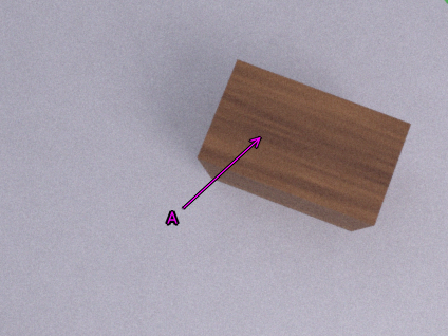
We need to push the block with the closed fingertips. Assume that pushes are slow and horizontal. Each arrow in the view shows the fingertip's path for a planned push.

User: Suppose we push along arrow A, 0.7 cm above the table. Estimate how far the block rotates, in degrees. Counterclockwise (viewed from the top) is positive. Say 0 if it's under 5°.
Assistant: -35
